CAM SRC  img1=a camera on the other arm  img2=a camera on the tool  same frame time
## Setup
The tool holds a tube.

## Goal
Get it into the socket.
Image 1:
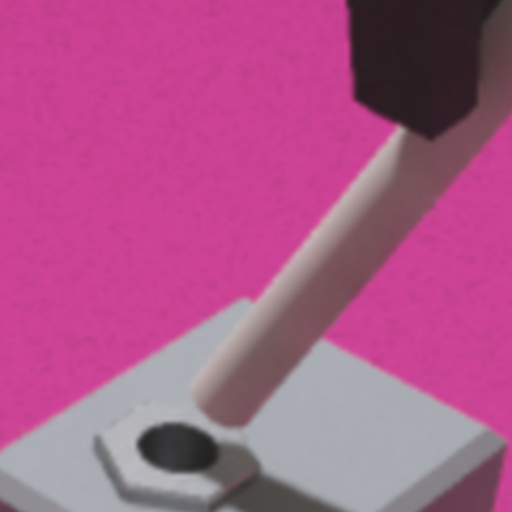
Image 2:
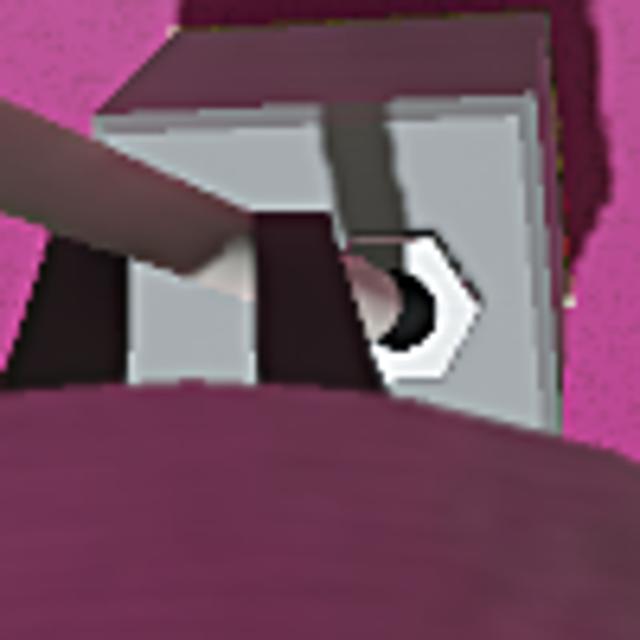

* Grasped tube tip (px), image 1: (220, 401)
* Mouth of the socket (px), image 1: (178, 448)
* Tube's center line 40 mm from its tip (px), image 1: (484, 85)
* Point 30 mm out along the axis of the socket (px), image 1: (215, 158)
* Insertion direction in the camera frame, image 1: [-0.09, 0.80, 0.59]
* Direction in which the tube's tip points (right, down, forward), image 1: [-0.49, 0.62, 0.61]
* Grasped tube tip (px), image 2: (365, 303)
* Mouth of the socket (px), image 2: (396, 310)
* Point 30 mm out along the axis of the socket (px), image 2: (362, 430)
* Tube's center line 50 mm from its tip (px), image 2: (151, 216)
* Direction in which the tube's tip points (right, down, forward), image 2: [0.35, 0.31, 0.88]
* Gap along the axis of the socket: 5.4 mm
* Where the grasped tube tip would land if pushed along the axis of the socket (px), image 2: (371, 284)
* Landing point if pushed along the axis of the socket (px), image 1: (214, 450)
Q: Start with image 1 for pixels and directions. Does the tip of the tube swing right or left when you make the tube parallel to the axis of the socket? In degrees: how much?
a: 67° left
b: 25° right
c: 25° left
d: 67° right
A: b
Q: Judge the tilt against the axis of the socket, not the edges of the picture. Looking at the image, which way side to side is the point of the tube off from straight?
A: Left
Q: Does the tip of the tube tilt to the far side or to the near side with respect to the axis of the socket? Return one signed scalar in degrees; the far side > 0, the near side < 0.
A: 5
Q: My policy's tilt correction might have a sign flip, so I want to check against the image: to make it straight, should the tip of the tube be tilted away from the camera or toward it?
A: The tip should be tilted toward the camera.
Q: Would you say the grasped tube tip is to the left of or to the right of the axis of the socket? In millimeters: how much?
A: Right, 3.2 mm
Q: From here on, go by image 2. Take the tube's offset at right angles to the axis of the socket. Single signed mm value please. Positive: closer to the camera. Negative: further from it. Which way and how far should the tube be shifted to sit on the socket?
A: -1.6
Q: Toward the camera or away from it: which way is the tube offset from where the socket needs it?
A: Toward
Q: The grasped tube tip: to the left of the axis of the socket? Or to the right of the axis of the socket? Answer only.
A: Left
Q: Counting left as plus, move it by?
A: -2.8 mm
